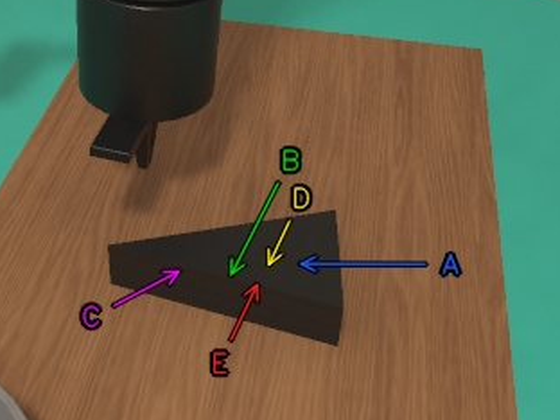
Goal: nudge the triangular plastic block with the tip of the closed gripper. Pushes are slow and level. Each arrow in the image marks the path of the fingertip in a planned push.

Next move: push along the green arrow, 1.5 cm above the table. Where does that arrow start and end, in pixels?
From [278, 182] to [231, 274]

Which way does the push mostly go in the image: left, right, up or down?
down

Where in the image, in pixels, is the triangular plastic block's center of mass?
[261, 271]

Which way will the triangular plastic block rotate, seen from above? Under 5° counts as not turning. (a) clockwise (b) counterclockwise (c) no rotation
b
